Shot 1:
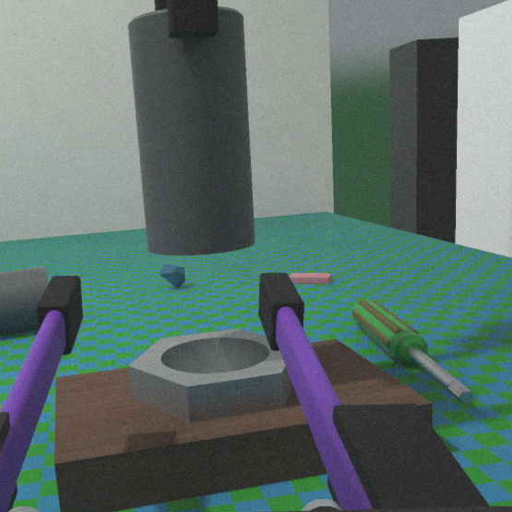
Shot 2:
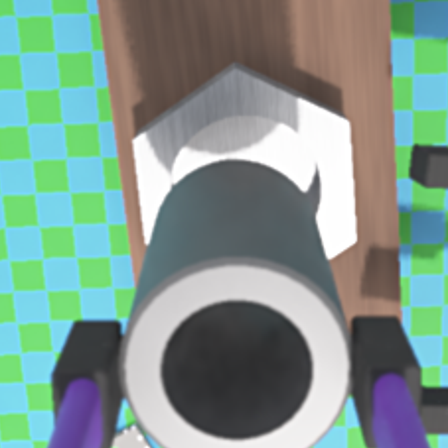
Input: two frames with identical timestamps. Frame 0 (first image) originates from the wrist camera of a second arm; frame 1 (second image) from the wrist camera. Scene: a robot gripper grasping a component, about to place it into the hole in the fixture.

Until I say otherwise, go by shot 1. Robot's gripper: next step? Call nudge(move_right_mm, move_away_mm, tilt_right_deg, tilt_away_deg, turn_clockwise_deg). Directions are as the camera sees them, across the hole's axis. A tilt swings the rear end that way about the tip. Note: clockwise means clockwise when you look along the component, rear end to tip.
nudge(2.2, -2.6, 0, 0, 0)
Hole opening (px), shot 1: (214, 354)
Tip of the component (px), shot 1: (201, 245)
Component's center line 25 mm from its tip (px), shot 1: (196, 176)
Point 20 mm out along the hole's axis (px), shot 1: (211, 302)
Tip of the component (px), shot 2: (236, 241)
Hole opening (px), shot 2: (246, 191)
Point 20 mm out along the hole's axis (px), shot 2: (247, 210)
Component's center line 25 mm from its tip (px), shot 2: (236, 274)
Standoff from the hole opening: 40.9 mm
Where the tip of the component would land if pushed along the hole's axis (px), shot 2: (235, 198)
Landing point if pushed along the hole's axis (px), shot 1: (208, 352)
